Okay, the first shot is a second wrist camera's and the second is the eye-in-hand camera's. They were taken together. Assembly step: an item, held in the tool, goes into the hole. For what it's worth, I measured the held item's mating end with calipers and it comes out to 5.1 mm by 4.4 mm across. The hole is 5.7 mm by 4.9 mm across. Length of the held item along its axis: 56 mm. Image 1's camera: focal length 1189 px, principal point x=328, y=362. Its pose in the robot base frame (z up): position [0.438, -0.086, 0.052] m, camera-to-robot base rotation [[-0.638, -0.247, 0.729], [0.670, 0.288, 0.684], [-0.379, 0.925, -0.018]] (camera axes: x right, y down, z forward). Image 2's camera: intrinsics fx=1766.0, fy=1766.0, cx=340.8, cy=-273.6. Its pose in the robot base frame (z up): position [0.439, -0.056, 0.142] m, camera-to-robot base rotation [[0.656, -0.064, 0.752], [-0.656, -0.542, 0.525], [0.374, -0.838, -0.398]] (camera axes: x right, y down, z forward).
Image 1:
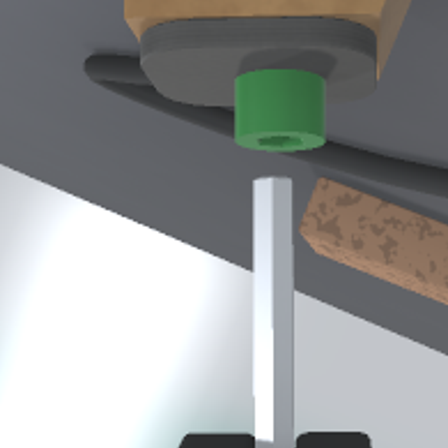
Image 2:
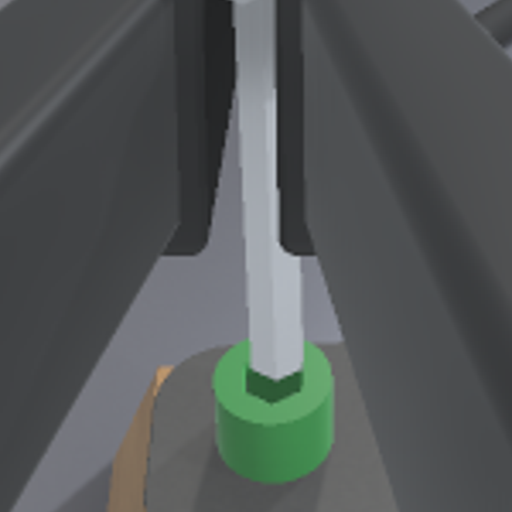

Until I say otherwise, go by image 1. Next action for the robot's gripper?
Move the item 0.9 mm right and 2.9 mm away from the camera. Then guide it straight in.
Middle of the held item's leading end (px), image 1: x=273, y=179
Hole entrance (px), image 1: x=280, y=141
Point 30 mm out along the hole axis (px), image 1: x=281, y=395
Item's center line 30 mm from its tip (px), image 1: x=274, y=439
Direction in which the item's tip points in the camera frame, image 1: [-0.01, -1.00, 0.04]
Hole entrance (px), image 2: x=272, y=377
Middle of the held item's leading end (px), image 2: x=277, y=360
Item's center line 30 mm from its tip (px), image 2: x=266, y=82
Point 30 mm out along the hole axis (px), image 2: x=261, y=108
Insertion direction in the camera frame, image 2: [0.01, 0.90, 0.43]
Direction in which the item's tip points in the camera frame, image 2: [0.01, 0.90, 0.44]
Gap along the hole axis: 5.1 mm
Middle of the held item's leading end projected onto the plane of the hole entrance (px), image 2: x=279, y=402
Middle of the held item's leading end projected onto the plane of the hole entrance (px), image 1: x=273, y=136
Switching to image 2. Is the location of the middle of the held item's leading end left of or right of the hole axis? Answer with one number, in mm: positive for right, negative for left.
+0.5
